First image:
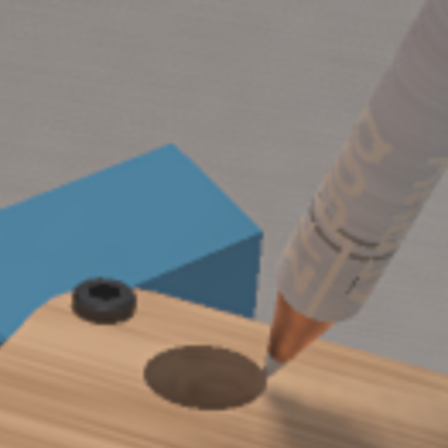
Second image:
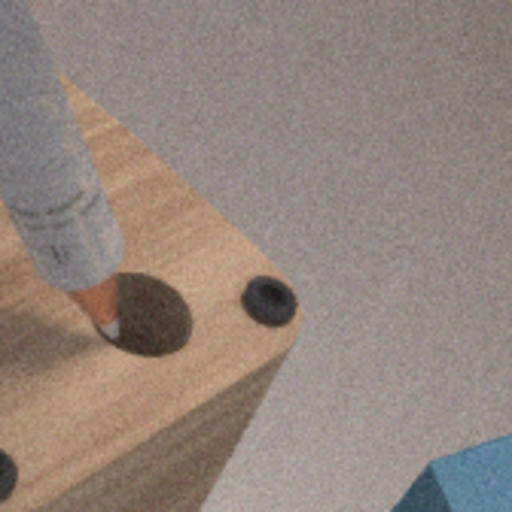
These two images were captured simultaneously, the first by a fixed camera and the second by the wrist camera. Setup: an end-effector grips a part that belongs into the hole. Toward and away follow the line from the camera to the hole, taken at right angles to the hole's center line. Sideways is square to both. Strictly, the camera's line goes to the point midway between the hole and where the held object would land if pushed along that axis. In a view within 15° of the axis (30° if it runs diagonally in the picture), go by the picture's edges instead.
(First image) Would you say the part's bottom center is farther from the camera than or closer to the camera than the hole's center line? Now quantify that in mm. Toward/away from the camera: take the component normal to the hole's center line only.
0.8 mm closer

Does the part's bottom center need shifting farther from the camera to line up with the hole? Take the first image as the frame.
Yes

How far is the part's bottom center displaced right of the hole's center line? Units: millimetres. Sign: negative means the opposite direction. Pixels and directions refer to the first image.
5.9

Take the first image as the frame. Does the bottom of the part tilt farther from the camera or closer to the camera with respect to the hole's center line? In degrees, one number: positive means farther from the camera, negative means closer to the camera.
21

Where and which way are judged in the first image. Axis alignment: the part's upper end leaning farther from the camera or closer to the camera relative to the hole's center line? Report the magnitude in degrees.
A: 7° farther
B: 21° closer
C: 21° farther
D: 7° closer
B

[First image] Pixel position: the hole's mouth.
(205, 377)

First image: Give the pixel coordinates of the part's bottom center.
(267, 373)

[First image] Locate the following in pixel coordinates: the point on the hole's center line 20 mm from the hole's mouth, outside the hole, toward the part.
(222, 193)

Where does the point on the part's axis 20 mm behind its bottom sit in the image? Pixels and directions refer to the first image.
(341, 248)

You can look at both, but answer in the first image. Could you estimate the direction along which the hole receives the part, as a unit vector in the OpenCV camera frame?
[-0.10, 0.88, 0.47]

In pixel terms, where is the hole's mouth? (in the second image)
(140, 313)

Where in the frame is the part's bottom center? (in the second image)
(113, 334)

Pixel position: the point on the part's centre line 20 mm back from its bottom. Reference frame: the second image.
(63, 218)

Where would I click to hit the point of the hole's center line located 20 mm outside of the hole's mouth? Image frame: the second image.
(187, 187)

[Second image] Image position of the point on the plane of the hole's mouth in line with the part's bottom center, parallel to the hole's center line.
(109, 343)

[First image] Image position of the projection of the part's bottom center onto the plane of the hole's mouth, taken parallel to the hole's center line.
(266, 387)

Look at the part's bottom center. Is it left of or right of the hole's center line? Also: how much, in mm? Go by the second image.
2.0 mm left

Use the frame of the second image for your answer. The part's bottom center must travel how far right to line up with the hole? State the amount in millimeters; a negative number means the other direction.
2.0

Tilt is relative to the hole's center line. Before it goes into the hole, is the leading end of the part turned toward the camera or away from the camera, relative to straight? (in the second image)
away

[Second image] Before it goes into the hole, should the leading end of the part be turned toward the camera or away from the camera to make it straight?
toward
